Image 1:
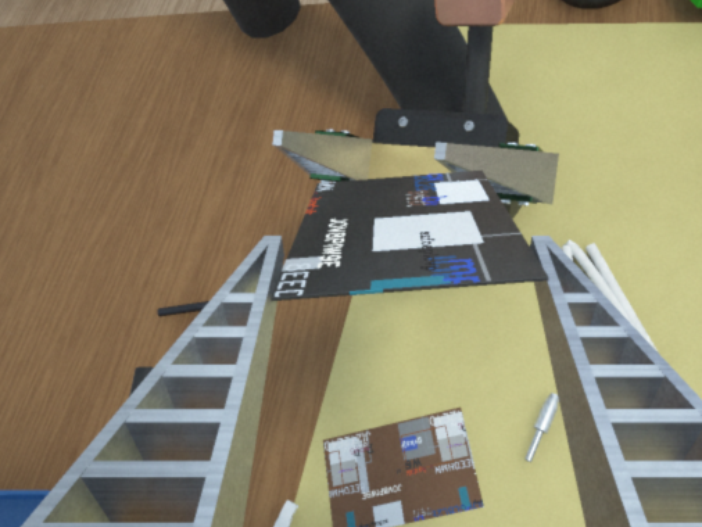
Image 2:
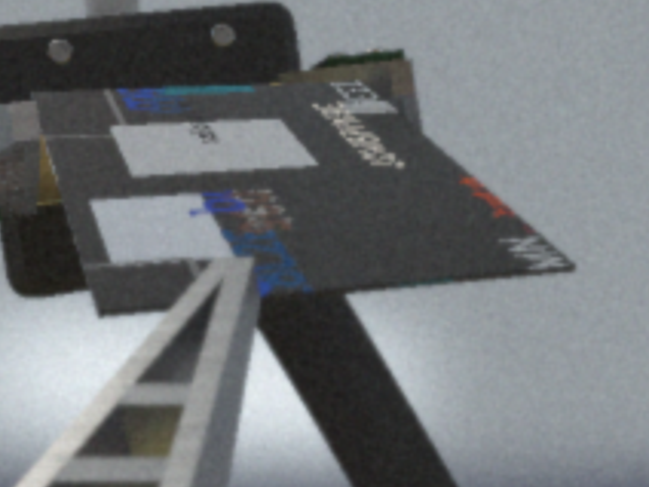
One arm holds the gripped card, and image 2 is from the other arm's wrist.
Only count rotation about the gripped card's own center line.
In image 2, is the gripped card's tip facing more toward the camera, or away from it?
Toward
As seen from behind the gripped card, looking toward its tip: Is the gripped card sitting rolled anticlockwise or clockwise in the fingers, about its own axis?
Anticlockwise
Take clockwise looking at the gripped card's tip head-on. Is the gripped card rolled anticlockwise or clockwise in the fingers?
Clockwise
